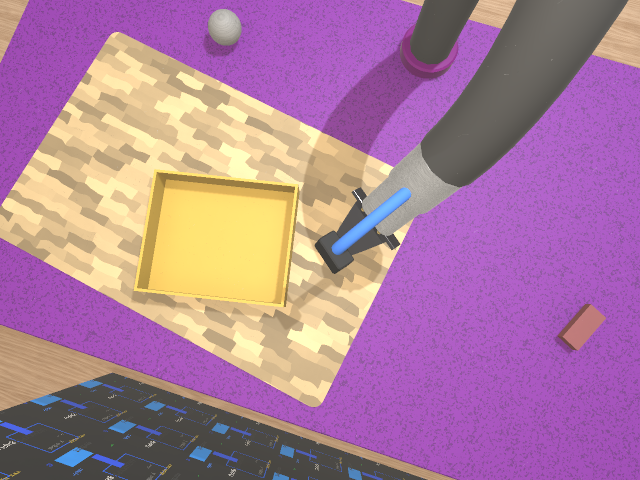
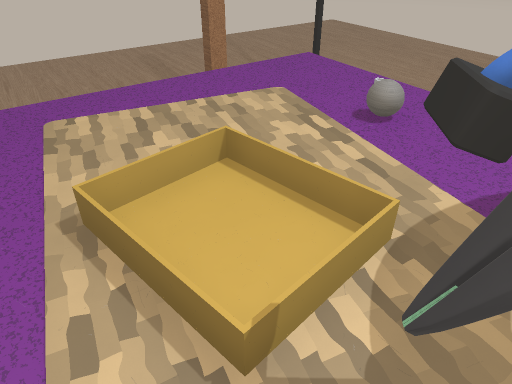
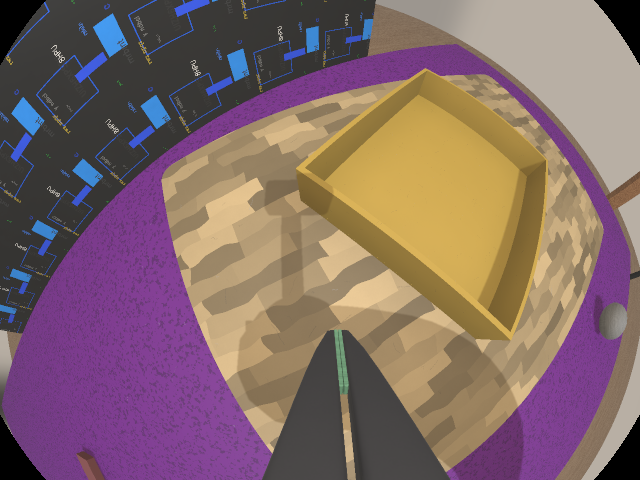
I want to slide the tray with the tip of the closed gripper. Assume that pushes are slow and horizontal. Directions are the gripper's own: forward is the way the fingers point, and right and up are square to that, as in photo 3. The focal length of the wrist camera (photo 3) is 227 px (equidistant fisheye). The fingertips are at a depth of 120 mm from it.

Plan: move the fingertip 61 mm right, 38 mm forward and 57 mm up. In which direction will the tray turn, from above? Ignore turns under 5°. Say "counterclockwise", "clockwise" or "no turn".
no turn
